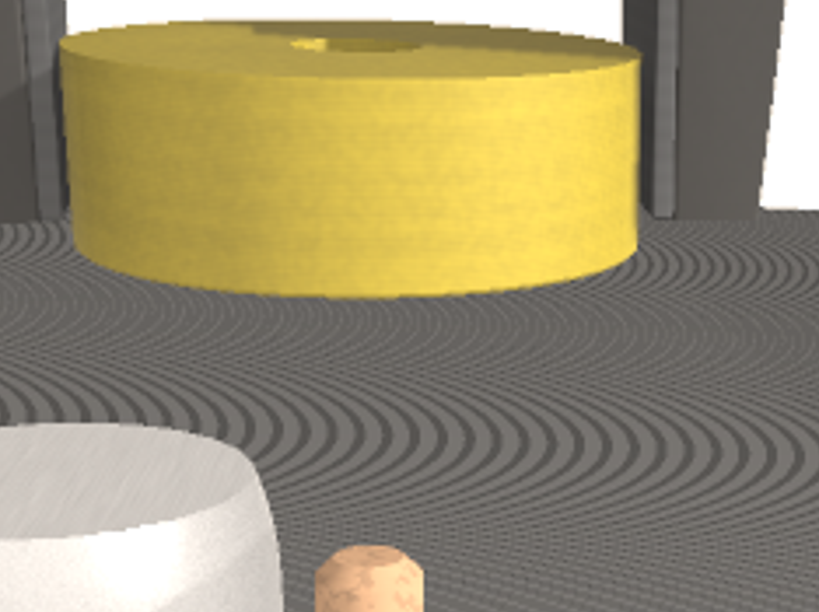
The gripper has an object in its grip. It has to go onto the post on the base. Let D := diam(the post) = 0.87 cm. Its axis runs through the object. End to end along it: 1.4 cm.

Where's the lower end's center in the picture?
(362, 240)
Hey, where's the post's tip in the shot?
(368, 556)
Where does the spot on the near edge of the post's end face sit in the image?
(368, 567)
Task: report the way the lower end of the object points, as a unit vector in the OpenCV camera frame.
[-0.04, 0.94, 0.35]
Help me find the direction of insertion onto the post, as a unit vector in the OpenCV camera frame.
[-0.04, 0.94, 0.35]
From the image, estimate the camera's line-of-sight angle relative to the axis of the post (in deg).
71°
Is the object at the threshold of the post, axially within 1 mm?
No
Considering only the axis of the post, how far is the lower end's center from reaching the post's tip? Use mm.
25.6 mm
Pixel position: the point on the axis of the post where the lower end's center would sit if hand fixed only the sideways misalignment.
(360, 240)
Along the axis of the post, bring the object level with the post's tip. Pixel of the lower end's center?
(370, 556)
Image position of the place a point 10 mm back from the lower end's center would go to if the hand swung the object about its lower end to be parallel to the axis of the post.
(358, 107)
